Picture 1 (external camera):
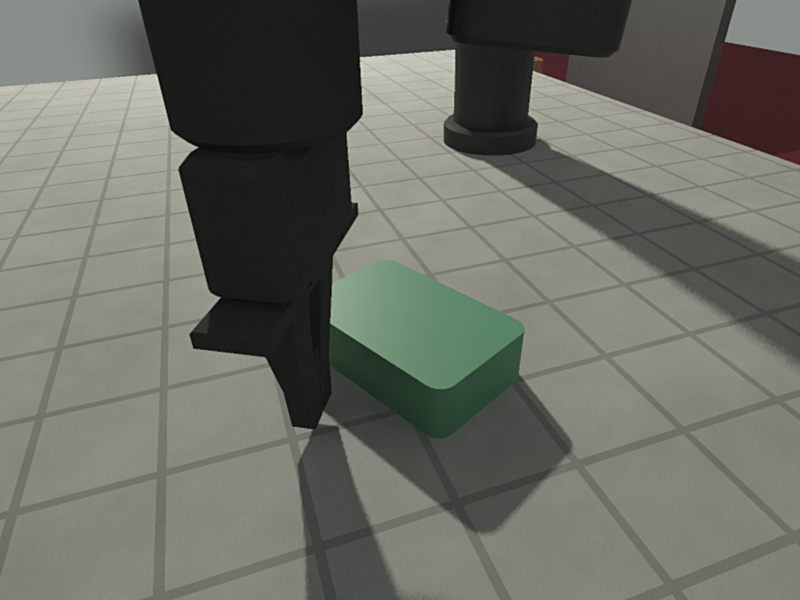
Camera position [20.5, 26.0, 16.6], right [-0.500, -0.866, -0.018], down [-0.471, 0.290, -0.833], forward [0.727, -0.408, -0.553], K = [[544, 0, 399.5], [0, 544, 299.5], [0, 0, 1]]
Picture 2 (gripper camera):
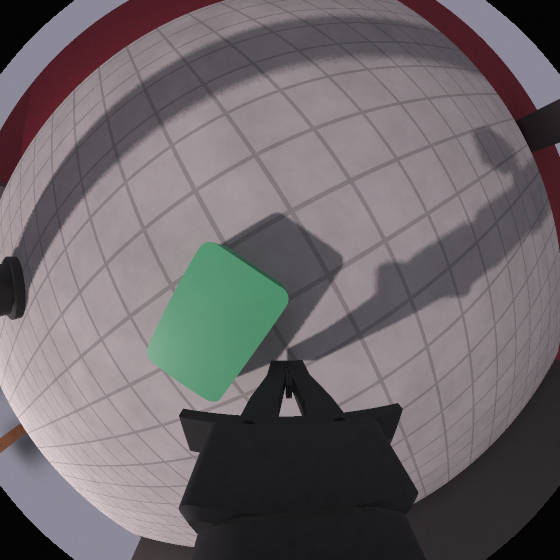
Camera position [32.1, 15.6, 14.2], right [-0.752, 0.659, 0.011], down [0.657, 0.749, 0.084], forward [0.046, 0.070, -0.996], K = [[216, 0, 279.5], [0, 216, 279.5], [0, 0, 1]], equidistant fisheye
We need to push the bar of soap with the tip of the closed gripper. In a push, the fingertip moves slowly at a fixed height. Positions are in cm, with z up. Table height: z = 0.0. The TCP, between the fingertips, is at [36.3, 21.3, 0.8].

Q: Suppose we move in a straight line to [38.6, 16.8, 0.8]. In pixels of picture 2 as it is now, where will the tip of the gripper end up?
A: [216, 339]

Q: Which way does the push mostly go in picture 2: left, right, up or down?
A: left

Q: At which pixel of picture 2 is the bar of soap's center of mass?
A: [213, 324]

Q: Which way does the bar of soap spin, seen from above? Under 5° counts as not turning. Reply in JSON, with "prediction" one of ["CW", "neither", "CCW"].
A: {"prediction": "CW"}
